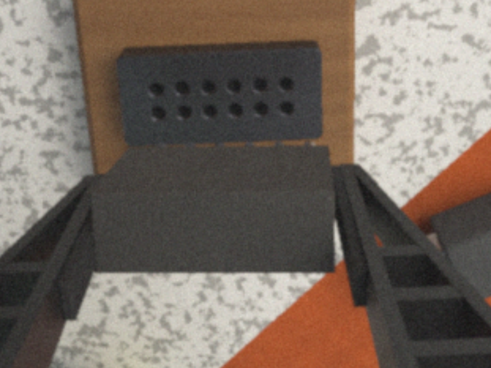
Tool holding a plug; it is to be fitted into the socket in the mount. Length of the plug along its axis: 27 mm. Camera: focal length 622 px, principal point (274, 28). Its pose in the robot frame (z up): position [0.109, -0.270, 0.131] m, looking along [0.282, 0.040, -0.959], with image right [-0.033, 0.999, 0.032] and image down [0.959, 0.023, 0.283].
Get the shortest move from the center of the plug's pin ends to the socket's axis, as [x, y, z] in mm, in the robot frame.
[-3.9, -3.3, 0.0]
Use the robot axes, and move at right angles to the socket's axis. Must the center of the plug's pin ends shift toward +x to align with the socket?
no
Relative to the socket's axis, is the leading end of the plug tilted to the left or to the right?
right
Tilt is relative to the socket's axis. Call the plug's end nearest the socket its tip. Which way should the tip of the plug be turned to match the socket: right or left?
Left
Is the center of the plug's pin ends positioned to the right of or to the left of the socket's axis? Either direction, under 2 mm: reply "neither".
right
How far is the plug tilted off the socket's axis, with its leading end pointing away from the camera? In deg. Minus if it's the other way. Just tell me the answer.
8
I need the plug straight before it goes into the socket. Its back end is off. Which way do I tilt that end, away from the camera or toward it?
Away from the camera.
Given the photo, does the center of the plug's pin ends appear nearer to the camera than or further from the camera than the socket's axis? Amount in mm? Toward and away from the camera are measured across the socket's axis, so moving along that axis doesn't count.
further, 3.7 mm
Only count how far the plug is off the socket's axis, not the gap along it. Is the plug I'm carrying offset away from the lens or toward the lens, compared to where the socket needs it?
It's offset away from the lens.
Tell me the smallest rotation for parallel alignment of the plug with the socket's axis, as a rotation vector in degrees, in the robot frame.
[-5, 9, 0]
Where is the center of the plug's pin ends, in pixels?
(235, 161)
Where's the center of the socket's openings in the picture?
(221, 99)
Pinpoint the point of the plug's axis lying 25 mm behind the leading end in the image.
(214, 226)
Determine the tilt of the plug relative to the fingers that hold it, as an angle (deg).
10°
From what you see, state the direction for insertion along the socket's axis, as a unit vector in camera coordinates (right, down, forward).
[-0.03, -0.28, 0.96]
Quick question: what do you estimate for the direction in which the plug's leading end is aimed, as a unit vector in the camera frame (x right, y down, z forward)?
[0.05, -0.13, 0.99]
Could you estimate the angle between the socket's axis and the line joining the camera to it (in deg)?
23°
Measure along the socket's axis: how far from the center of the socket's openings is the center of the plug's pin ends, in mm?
18.0 mm
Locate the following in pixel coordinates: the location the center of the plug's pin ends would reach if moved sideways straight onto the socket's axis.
(216, 140)
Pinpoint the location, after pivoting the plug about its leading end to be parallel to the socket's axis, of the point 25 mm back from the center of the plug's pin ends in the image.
(229, 253)
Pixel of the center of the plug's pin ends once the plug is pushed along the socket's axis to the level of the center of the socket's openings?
(237, 117)
